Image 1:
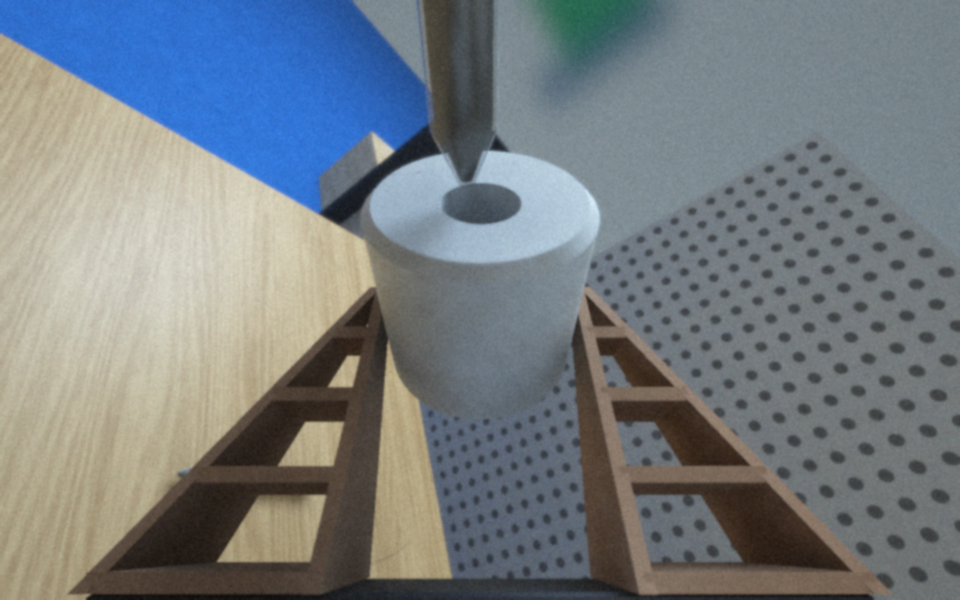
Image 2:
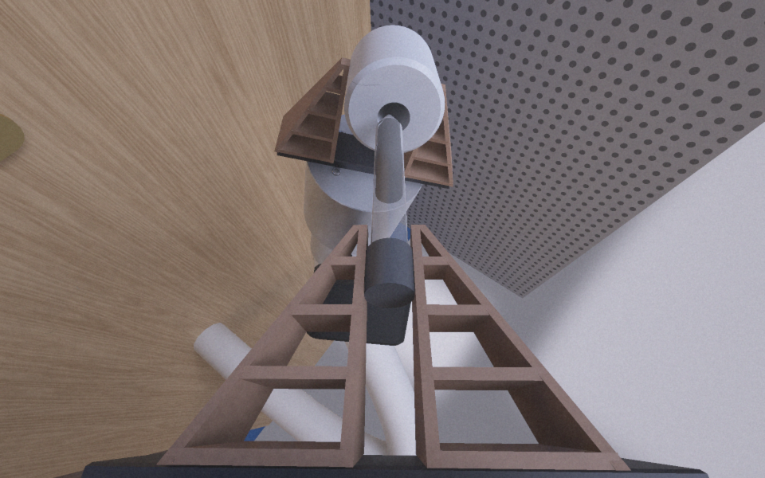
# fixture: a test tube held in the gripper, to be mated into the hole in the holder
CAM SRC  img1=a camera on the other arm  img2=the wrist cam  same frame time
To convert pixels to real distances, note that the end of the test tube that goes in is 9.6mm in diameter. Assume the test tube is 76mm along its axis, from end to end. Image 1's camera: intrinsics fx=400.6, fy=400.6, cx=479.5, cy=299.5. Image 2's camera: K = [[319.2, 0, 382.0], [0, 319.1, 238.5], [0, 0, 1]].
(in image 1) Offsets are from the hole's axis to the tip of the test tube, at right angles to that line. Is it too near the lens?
No

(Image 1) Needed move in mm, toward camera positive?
1 mm

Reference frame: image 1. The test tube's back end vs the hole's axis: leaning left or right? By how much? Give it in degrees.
1° left

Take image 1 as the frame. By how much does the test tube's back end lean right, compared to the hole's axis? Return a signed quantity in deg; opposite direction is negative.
-1

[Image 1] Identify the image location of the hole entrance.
x=481, y=202

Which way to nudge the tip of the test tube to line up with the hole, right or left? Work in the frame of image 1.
Right

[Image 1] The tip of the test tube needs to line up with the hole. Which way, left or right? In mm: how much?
2 mm right

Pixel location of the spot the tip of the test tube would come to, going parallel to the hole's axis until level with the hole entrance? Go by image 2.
x=388, y=114

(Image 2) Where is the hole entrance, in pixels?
x=393, y=118

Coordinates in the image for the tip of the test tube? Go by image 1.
x=466, y=183

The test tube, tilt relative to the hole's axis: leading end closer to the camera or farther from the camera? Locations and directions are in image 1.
Farther

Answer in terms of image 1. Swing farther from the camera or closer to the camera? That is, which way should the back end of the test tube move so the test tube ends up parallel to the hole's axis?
Farther

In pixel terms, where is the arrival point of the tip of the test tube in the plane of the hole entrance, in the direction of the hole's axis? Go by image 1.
x=466, y=198

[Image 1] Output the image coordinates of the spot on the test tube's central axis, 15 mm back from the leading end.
x=461, y=78

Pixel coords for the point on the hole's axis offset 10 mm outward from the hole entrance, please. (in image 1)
x=481, y=139

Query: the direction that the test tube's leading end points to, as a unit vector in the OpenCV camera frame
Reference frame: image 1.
[0.02, 0.70, 0.71]

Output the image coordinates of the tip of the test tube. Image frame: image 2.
x=388, y=117

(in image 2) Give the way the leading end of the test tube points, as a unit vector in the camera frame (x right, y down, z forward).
[0.01, -0.77, 0.64]

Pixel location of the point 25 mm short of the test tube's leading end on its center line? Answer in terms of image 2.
x=389, y=157

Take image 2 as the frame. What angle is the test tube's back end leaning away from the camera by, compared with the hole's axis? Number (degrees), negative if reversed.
1

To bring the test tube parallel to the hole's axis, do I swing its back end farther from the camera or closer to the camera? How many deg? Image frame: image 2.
1° closer
